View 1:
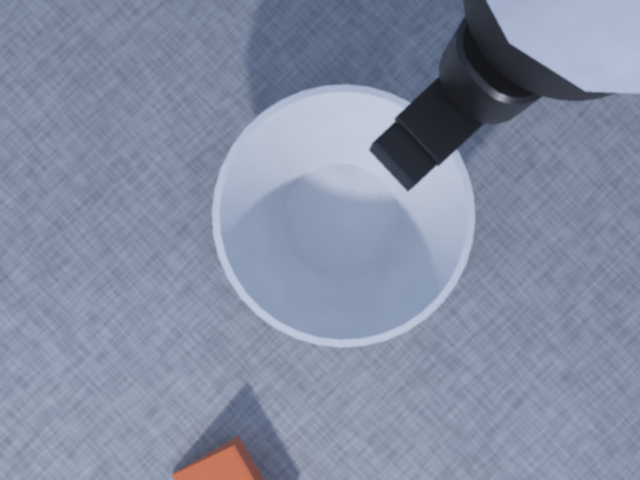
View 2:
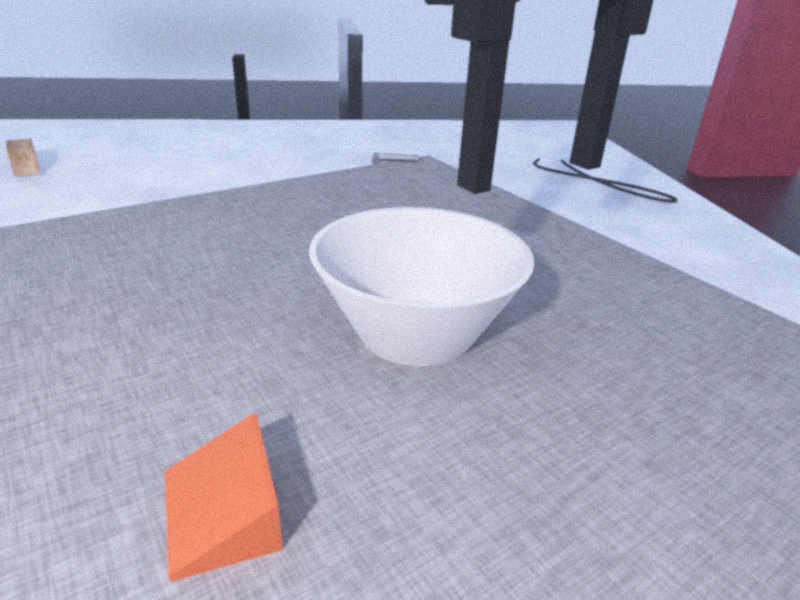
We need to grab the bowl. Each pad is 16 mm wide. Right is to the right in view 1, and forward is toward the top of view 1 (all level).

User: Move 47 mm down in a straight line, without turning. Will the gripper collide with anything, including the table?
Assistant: No.
